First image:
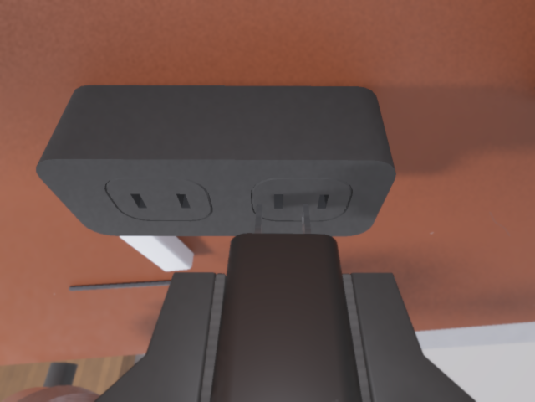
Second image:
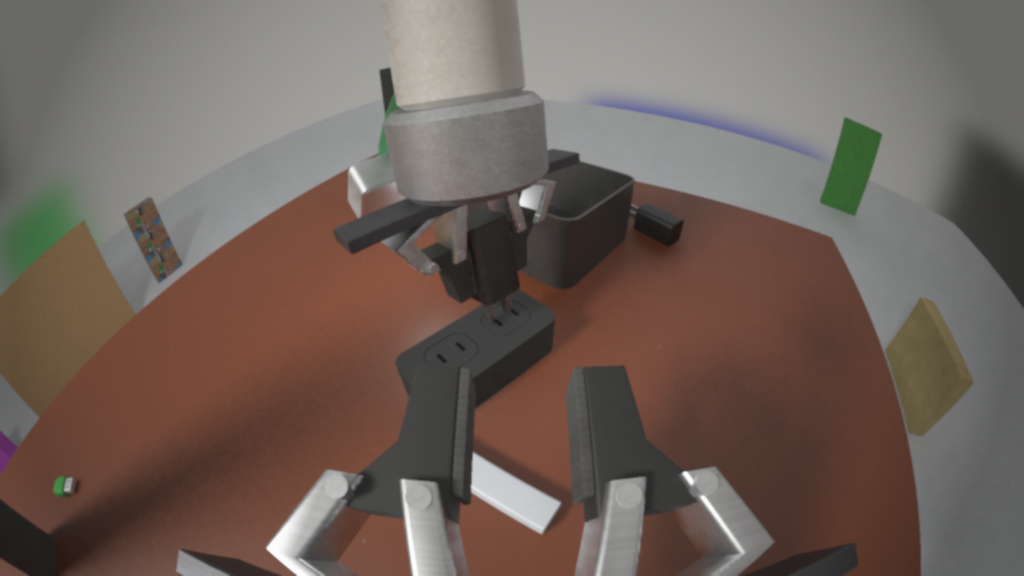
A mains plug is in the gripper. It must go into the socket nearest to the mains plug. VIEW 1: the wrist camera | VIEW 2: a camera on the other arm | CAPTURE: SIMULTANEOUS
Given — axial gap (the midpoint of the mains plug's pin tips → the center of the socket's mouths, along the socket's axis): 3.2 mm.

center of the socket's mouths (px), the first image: (300, 201)
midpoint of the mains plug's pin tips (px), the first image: (282, 211)
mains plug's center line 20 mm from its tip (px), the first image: (282, 271)
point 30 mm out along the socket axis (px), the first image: (306, 308)
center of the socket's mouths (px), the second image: (506, 317)
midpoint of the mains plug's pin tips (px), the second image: (498, 317)
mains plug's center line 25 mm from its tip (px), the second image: (489, 279)
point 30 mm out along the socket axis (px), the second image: (504, 276)
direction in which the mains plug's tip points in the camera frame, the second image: [0.17, 0.85, 0.49]
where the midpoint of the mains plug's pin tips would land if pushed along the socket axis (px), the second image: (499, 321)
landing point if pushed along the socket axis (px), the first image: (282, 201)
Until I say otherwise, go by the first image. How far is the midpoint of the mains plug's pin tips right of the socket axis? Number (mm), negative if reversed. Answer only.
-5
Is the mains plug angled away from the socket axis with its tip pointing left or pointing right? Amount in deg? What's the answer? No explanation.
0°
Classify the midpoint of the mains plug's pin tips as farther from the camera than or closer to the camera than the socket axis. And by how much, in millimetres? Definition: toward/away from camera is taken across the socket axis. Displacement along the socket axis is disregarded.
0 mm
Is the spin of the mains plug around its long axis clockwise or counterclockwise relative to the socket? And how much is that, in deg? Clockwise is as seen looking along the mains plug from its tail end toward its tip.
0°
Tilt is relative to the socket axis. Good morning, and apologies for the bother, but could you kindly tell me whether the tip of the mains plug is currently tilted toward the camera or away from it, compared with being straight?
Away
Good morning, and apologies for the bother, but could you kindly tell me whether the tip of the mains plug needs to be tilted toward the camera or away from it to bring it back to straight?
Toward
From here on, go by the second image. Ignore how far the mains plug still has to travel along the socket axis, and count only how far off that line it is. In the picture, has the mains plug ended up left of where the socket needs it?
Yes
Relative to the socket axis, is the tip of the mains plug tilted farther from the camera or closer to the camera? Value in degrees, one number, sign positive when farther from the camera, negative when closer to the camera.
-10
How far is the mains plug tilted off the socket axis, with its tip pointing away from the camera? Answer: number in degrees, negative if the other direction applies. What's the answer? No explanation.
-10
